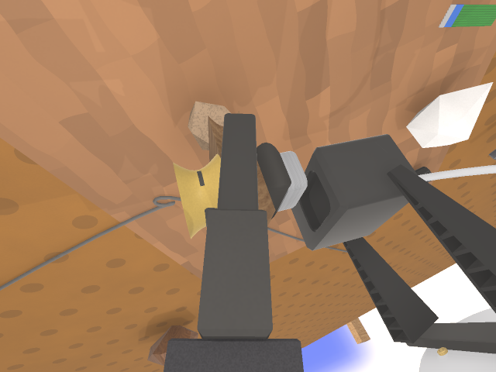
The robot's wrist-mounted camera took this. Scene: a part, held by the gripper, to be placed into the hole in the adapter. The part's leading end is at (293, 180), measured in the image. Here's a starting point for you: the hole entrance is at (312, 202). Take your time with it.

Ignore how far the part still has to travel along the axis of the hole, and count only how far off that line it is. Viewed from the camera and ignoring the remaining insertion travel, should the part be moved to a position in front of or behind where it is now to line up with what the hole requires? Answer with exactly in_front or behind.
behind

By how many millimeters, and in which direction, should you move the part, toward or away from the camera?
11 mm away from the camera

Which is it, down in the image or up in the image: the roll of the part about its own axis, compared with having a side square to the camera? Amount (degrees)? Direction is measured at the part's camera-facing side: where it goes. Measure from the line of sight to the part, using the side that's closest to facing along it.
up, 25°

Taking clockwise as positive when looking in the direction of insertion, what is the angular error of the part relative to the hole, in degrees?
4°

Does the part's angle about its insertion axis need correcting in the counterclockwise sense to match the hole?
Yes.

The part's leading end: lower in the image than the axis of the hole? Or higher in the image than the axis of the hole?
higher

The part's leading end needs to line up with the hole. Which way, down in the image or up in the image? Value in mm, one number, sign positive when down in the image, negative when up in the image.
13

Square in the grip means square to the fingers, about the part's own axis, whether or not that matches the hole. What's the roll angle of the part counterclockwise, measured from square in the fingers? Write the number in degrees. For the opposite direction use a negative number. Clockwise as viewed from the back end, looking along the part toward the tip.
-10
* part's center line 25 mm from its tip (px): (244, 191)
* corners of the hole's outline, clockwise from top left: (312, 167), (332, 207), (313, 234), (297, 198)
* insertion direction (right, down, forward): [0.96, -0.20, 0.21]

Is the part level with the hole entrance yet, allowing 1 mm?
no
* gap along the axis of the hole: 12 mm
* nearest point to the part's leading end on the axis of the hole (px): (291, 207)
